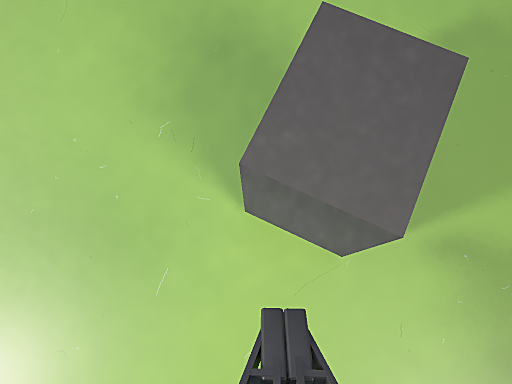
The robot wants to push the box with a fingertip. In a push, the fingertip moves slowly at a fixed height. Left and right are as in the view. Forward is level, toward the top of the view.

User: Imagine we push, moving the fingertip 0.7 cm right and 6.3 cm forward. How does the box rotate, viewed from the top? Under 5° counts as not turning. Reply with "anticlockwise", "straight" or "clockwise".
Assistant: clockwise

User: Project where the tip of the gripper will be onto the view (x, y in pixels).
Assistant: (297, 143)

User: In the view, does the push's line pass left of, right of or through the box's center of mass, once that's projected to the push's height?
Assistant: Left of it

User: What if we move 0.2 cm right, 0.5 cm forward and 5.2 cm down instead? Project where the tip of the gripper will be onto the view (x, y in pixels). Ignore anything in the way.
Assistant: (277, 296)

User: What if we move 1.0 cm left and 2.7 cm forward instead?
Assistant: (253, 236)

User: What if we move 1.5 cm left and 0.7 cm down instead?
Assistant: (238, 314)

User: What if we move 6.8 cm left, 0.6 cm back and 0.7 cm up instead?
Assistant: (70, 338)

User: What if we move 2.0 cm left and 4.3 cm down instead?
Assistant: (232, 308)

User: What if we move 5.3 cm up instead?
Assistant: (304, 340)

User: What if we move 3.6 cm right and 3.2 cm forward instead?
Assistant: (378, 222)
